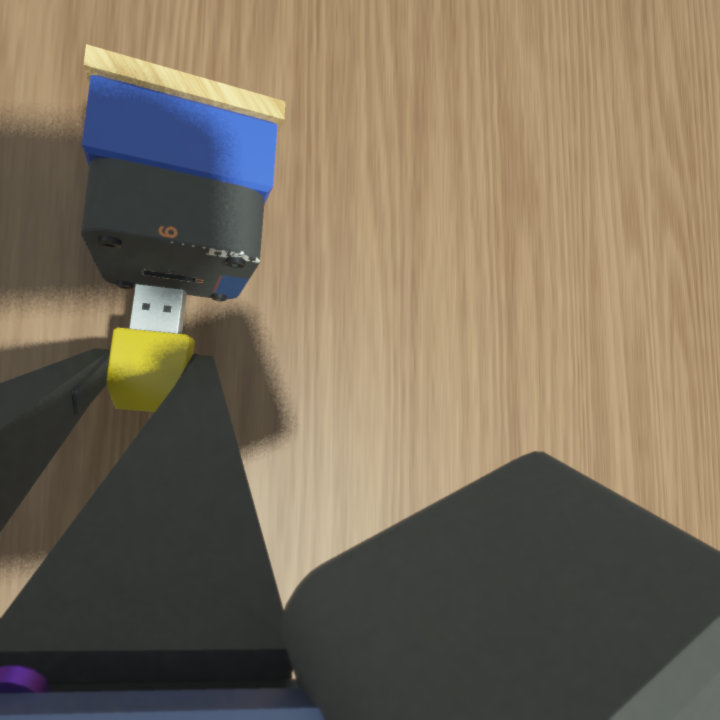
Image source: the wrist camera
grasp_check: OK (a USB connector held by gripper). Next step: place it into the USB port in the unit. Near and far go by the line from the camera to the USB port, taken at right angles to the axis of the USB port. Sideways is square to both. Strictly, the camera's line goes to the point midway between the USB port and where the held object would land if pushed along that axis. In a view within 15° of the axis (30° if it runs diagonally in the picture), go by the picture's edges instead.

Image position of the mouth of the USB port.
[170, 276]
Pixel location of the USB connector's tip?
[161, 288]
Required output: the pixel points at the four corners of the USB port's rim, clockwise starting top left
[143, 269], [195, 277], [194, 282], [144, 274]
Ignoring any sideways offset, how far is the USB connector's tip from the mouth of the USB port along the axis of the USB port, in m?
0.0027 m
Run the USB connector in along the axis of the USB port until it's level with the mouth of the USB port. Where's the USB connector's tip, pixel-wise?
[162, 278]
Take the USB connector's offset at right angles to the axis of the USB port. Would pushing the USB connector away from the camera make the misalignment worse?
Yes
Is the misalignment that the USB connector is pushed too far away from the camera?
Yes
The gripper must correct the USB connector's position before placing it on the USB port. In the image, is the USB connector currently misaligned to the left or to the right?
To the left
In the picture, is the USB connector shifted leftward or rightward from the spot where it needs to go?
It's shifted leftward.
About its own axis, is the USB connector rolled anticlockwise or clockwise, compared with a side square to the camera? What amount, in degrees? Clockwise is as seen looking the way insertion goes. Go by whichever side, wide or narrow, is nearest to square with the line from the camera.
Anticlockwise, 16 deg
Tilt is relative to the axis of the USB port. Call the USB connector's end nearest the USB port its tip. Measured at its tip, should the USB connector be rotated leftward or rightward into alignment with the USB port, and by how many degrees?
Leftward, 2°
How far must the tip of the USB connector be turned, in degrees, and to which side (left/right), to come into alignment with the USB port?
2 degrees, left
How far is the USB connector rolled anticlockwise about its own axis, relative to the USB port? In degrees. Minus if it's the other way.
14
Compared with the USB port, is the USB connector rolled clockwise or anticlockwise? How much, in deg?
Anticlockwise, 14 deg
